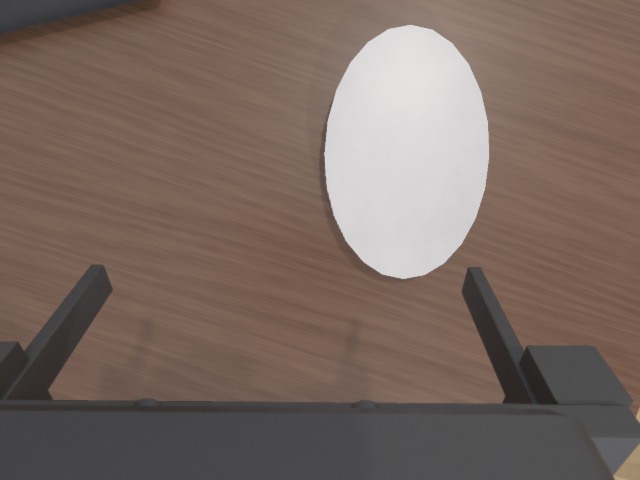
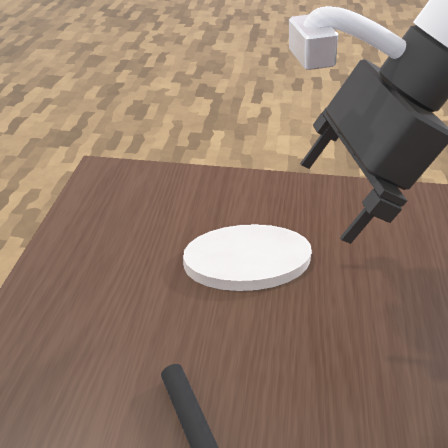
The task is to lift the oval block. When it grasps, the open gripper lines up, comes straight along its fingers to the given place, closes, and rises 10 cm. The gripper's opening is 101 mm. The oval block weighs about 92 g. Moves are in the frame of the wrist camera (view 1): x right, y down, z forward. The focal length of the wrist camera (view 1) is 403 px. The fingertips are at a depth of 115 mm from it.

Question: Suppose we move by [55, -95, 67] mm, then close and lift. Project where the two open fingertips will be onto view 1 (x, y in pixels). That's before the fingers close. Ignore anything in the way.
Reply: [308, 53] and [533, 54]

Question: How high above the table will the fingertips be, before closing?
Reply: 30 mm

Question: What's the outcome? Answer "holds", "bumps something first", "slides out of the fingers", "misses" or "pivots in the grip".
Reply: misses
